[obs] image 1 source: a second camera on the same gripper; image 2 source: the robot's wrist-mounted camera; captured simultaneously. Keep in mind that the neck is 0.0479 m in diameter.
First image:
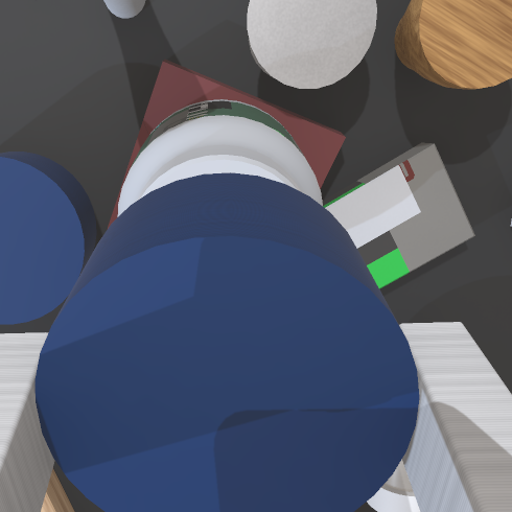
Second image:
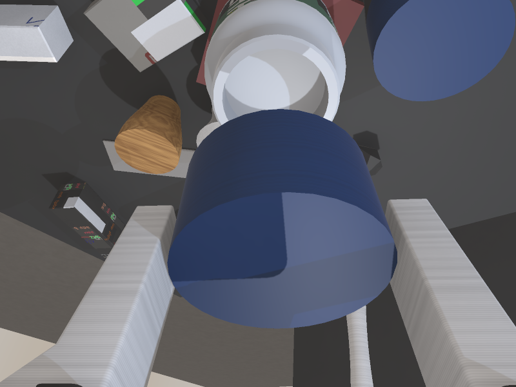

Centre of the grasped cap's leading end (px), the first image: x=224, y=314
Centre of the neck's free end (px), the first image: x=220, y=251
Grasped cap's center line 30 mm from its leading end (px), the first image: x=222, y=415
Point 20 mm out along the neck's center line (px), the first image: x=221, y=285
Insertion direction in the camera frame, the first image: [0.04, -0.46, 0.88]
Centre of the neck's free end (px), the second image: x=275, y=102
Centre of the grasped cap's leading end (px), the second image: x=276, y=187
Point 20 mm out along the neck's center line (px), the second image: x=275, y=131
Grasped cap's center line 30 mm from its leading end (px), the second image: x=281, y=274
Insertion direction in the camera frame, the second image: [0.02, -0.68, 0.74]
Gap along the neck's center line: 42 mm
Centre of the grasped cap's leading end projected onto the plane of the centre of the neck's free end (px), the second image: x=274, y=113
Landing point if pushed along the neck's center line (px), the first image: x=221, y=234
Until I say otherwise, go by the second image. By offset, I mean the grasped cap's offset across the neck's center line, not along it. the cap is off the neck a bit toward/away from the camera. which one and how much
away, 5 mm
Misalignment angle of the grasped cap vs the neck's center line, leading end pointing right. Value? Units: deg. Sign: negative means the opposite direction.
-1
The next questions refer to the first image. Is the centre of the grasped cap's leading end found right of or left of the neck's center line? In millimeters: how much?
0 mm
